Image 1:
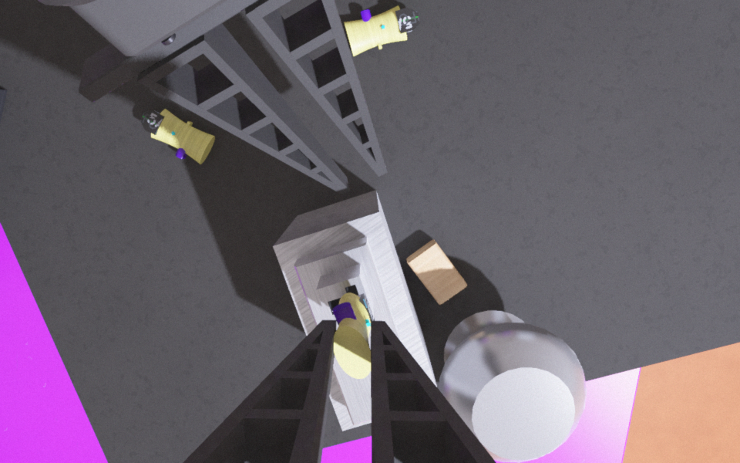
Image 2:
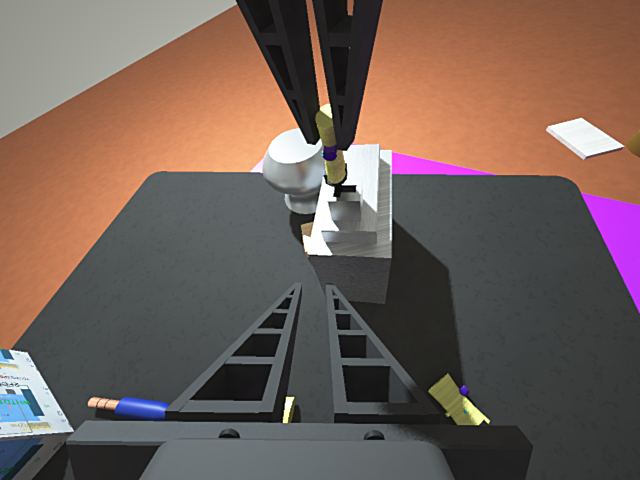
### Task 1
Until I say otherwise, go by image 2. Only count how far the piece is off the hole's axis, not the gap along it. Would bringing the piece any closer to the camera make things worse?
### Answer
No

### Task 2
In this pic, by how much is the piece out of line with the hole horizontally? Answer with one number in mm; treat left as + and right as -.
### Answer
+4 mm

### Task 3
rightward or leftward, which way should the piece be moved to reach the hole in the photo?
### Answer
rightward
